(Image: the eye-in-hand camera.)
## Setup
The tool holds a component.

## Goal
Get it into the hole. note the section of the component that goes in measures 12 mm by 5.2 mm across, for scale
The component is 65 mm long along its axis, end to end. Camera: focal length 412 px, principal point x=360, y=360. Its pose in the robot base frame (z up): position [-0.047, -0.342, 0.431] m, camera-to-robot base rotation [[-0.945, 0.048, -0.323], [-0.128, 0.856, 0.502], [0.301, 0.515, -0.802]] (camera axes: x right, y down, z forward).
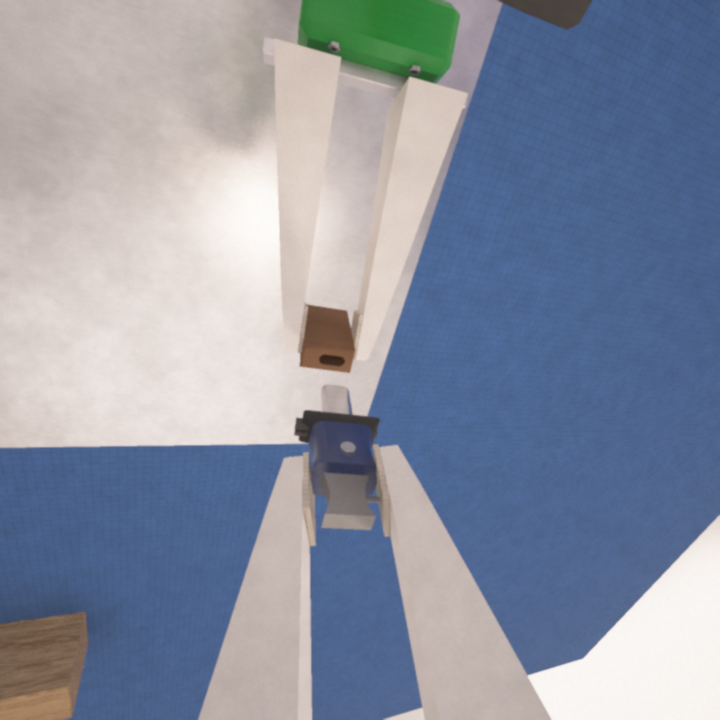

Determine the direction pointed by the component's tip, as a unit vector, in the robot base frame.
[-0.19, 0.00, -0.98]
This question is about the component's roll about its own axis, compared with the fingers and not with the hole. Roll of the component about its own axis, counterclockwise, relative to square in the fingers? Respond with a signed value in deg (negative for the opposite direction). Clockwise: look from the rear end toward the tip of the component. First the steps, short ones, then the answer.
Across its tip, its midline runs from x=321, y=388 to x=348, y=391
Square in the fingers, that would run from x=321, y=391 to x=348, y=388
So it's rolled about 15° clockwise
Final answer: -15
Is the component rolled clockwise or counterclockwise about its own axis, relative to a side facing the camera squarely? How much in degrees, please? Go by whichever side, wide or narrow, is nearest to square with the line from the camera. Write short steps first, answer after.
Across its tip, its midline runs from x=321, y=388 to x=348, y=391
Square to the camera, that would run from x=321, y=391 to x=348, y=388
So it's rolled about 15° clockwise
Final answer: clockwise, 15°
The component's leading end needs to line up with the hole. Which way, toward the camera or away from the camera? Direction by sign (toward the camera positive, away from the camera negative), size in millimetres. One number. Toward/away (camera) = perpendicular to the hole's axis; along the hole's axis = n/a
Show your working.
Tip at x=335, y=390, hole at x=331, y=360
Gap along the axis ≈ 24.2 mm
Pushed straight in, it lands at x=331, y=360
Its miss has a component of 0.2 px toward the camera
Scale that way ≈ 1.83 px/mm
Offset = 0.2 / 1.83 = 0.1 mm
Final answer: -0.1
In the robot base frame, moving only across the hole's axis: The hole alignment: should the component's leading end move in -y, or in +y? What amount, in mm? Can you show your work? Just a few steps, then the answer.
Move right ≈ 0.0 mm, along [-0.96, -0.18, 0.19]
Move away from the camera ≈ 0.1 mm, along [-0.18, 0.98, 0.04]
y: 0.0 × -0.18 + 0.1 × 0.98 = 0.1 mm
Final answer: +y, 0.1 mm
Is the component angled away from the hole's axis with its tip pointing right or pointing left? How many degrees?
0°
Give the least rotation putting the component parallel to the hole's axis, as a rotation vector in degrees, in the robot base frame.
[0, 0, 0]
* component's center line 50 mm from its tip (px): x=344, y=481
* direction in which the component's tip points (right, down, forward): [-0.11, -0.52, 0.85]
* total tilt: 0°
